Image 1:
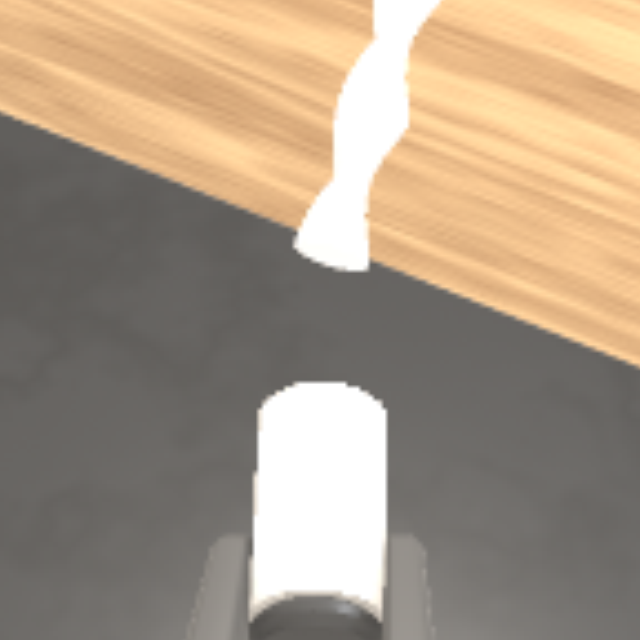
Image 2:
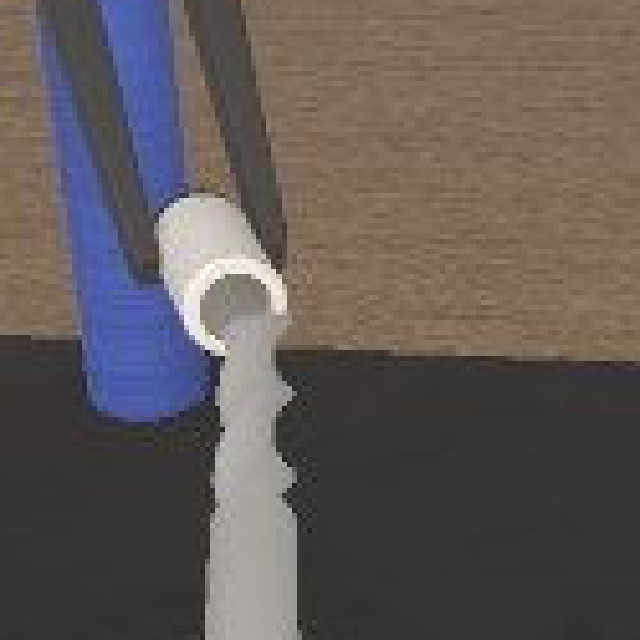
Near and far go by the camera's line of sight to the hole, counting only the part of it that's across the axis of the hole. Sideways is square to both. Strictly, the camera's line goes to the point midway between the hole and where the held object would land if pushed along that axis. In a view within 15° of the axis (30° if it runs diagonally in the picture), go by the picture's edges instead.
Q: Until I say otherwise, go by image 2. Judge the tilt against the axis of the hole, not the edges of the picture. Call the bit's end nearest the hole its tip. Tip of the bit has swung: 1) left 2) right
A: 2

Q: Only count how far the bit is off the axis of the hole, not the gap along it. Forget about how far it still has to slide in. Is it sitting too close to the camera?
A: Yes

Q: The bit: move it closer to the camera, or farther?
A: Farther

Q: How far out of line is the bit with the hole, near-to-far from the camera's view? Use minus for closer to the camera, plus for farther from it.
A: -3.9 mm

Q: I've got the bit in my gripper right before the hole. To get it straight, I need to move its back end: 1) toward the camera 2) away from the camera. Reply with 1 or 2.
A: 2

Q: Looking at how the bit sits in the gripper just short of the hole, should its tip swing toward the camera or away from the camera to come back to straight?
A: Its tip should swing 5° toward the camera.

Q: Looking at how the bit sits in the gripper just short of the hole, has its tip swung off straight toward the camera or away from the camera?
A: Its tip has swung 5° away from the camera.
